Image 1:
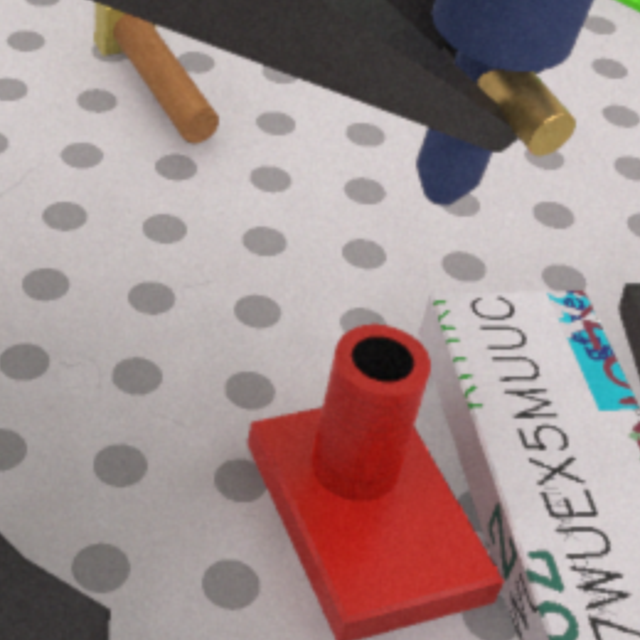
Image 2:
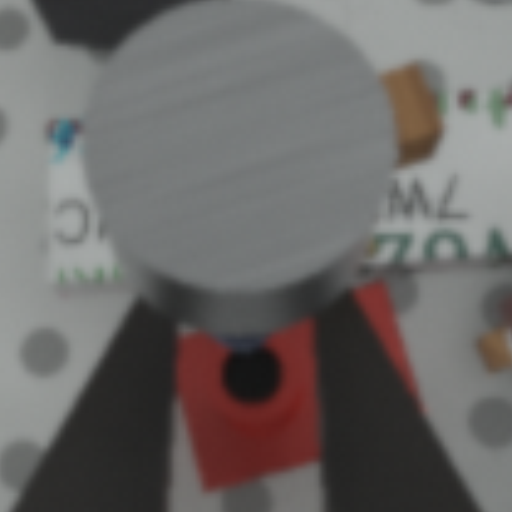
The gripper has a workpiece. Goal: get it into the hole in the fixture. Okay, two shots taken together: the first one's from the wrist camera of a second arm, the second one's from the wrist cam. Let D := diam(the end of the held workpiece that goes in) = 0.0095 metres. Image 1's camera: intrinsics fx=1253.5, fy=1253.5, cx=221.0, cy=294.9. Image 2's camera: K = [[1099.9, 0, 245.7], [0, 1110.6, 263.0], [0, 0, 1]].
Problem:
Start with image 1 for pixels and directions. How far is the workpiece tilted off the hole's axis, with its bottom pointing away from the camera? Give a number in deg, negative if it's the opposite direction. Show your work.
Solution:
If it were straight, the workpiece would be seen about 53° from end-on
It's seen about 51° from end-on
Its top leans 53 - 51 = 2° closer to the camera, so its bottom points farther from the camera
Answer: 2
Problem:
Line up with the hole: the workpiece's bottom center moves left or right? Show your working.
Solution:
Bottom at (439, 194), hole at (382, 358)
Gap along the axis ≈ 34.8 mm
Pushed straight in, it lands at (394, 361)
Its miss has a component of 11.7 px right
Scale that way ≈ 6.27 px/mm
Offset = 11.7 / 6.27 = 1.9 mm
Answer: left
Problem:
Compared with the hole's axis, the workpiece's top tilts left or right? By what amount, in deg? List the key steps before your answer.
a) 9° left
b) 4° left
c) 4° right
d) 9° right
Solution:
Bottom at (439, 194)
30 mm back along its center line: (506, 18)
If it were straight, that would be at (489, 9)
The difference has a component of 17.9 px right
At about 8.11 px/mm, that's 17.9 / 8.11 = 2.2 mm
Its top leans asin(2.2 / 30) = 4° that way, so its bottom points left
Answer: c
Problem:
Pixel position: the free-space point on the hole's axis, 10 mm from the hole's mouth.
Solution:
(394, 315)
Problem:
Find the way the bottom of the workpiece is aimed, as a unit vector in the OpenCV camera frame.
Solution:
[-0.15, 0.67, 0.72]
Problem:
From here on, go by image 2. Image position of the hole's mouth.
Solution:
(252, 373)
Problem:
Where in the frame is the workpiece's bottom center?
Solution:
(241, 322)
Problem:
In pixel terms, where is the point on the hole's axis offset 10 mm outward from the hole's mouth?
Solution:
(248, 364)
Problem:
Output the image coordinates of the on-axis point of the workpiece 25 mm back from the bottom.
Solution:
(240, 267)
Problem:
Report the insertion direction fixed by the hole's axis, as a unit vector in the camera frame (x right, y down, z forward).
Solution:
[0.06, 0.24, 0.97]
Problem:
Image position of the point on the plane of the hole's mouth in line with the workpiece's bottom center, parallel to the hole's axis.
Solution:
(255, 362)
